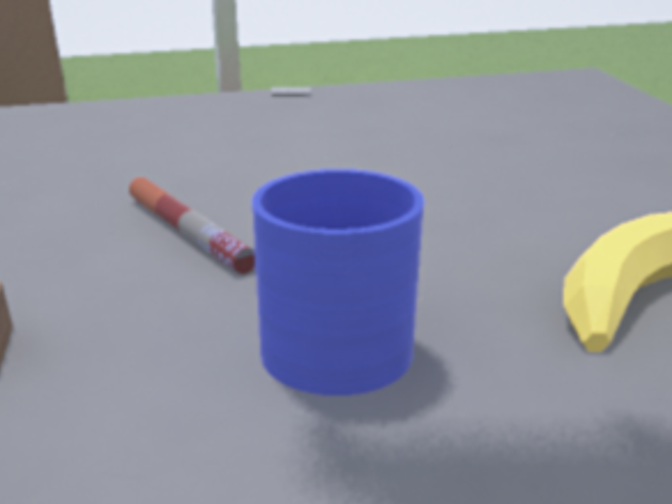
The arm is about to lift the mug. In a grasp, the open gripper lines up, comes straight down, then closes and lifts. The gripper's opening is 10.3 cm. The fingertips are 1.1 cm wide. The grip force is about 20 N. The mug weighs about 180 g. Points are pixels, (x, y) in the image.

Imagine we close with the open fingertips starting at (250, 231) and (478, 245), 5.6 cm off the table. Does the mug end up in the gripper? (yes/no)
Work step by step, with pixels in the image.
Way in: clear.
The fingers overlap it by 2.1 cm from their tips.
Width at the pads: 7.1 cm
Once gripped, the pads press on it about 10° from head-on.
Weight: about 180 g
Center of mass: (340, 286), 0.3 cm horizontally from the middle of where it's gripped
The pads can hold that.
Answer: yes
